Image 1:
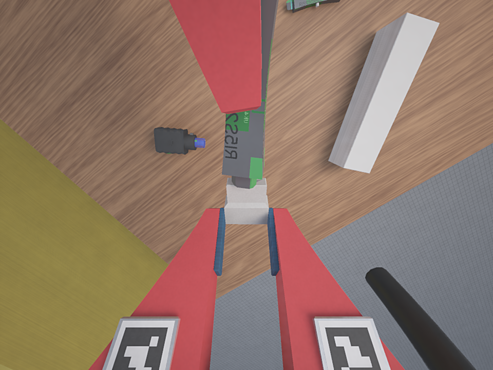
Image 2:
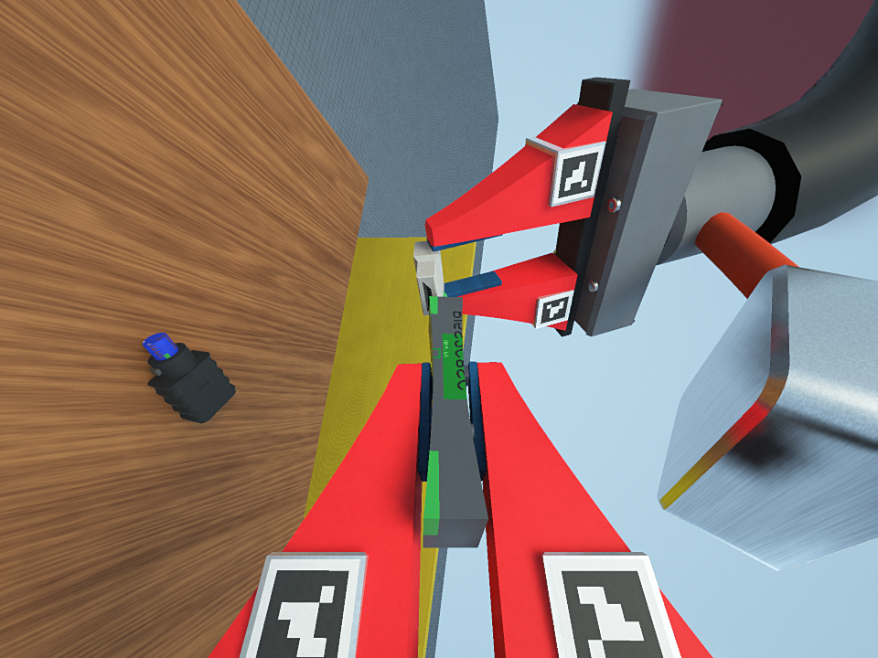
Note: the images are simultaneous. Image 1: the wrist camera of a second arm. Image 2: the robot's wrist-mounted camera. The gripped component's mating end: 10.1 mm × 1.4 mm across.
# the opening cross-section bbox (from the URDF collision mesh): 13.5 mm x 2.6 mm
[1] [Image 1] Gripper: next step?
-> Tilt the gripped component's tail end 2.6° left, pivoting on its tip. Roll it 8.5° counterclockwise, as seen from its tail end. Move the gripped component 1 mm right and 5 mm away from the camera. Then slide it straight in.
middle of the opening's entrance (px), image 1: x=246, y=181
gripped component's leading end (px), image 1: x=243, y=187
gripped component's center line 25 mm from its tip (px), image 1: x=246, y=125
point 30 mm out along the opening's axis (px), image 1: x=246, y=107
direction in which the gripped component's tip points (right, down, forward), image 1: [-0.05, 0.80, 0.60]
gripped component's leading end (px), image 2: x=444, y=300
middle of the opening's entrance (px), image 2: x=428, y=297
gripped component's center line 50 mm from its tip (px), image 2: x=448, y=425
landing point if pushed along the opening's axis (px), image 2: x=444, y=298
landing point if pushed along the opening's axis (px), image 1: x=243, y=188
